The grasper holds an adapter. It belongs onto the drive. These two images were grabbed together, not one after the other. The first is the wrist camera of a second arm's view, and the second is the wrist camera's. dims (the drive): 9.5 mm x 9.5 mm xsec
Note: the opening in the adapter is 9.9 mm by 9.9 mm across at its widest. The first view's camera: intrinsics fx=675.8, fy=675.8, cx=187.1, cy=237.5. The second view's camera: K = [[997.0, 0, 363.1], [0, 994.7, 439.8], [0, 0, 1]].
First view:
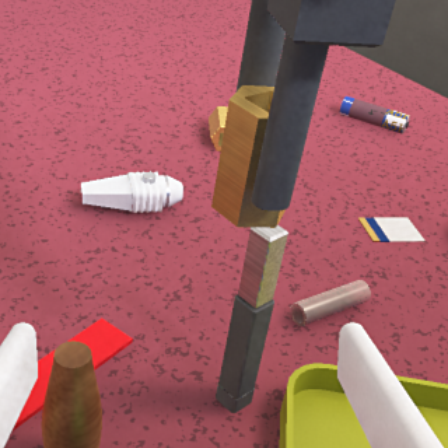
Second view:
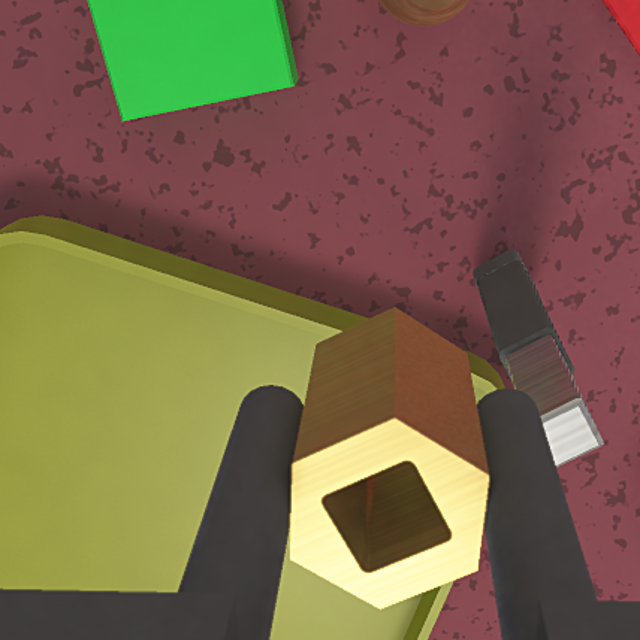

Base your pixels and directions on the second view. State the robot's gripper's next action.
Twist the adapter 3° counterclockwise, as seen from its tail end. Shift the adapter 22.1 mm right and 26.5 mm farther from the camera. Then slide it straight on.
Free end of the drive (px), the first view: (269, 228)
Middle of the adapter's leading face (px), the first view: (249, 208)
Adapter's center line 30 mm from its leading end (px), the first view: (269, 108)
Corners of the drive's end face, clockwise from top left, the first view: (253, 226), (269, 219), (286, 230), (270, 237)
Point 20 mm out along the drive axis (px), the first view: (280, 177)
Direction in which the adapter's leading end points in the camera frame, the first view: [-0.12, 0.80, 0.59]
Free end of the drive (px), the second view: (566, 436)
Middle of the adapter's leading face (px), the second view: (388, 387)
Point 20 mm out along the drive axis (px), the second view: (590, 498)
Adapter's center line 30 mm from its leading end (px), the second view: (387, 509)
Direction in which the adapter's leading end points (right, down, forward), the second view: [0.03, -0.44, 0.90]
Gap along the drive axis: 27.1 mm
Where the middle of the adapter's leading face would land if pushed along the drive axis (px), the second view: (386, 317)
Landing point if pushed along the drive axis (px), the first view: (234, 284)
